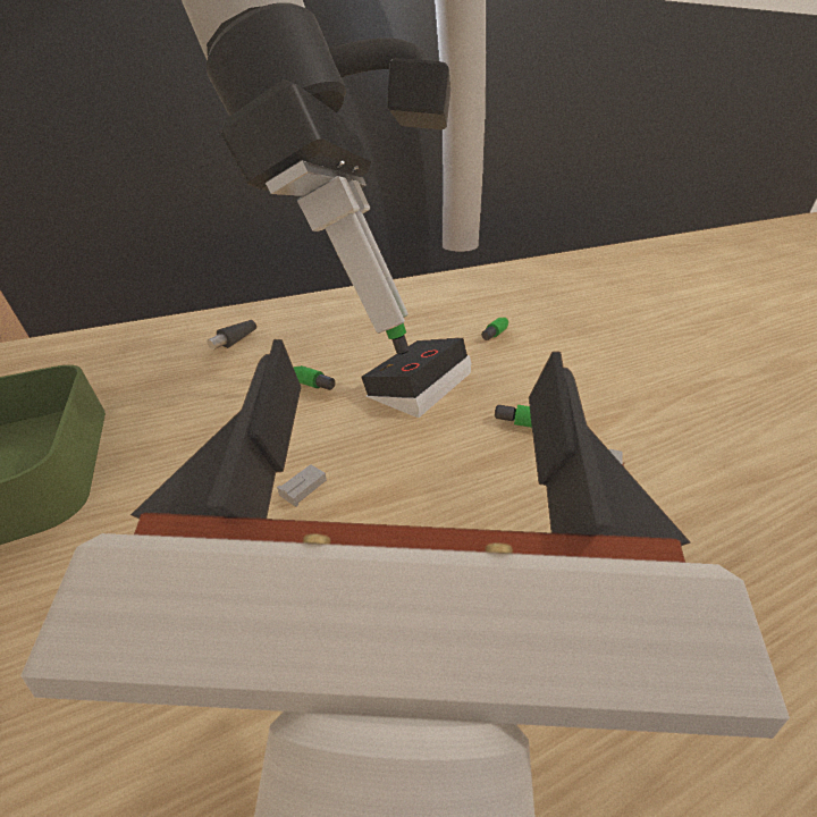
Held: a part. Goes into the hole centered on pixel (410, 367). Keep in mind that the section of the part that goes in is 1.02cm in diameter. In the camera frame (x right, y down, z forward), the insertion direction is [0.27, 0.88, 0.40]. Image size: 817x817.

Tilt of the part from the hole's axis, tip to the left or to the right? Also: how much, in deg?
2.1° right

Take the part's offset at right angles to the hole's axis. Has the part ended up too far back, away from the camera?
Yes

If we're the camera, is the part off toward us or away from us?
away from us

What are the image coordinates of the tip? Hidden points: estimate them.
[403, 352]

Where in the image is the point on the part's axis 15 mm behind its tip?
[396, 333]

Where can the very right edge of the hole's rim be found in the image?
[417, 364]

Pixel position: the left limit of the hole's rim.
[403, 369]

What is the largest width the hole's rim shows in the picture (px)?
15

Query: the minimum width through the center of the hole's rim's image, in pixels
5

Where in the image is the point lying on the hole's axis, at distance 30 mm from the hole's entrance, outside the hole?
[398, 327]

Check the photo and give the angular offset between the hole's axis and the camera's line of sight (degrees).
72.1

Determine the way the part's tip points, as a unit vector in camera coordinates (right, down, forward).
[0.31, 0.86, 0.41]

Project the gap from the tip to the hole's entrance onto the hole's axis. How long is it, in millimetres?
8.6 mm

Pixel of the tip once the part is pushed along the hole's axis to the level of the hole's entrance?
[406, 363]
